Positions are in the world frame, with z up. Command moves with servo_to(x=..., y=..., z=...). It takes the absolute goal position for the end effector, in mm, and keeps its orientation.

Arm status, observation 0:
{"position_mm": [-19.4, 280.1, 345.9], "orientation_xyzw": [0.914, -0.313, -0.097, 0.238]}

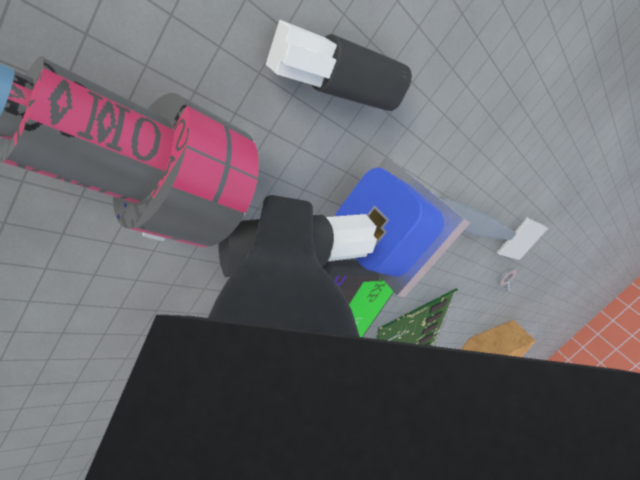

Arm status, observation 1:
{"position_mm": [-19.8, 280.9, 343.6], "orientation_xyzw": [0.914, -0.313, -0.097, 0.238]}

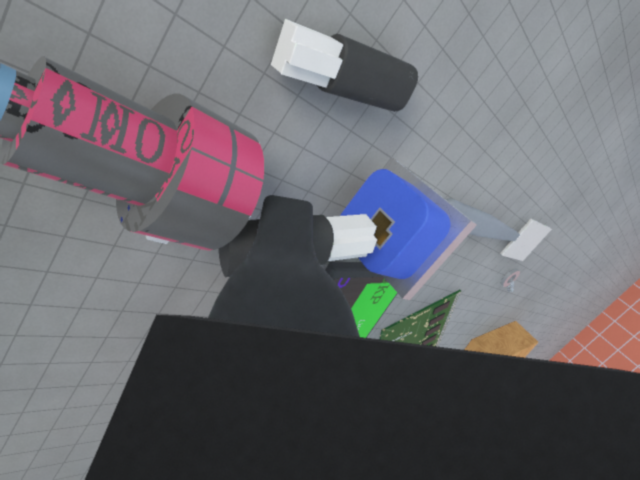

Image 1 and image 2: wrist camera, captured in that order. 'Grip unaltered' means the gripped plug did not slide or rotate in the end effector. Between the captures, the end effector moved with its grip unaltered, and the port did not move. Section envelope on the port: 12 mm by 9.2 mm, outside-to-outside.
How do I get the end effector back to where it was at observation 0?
servo_to(x=-19.4, y=280.1, z=345.9)
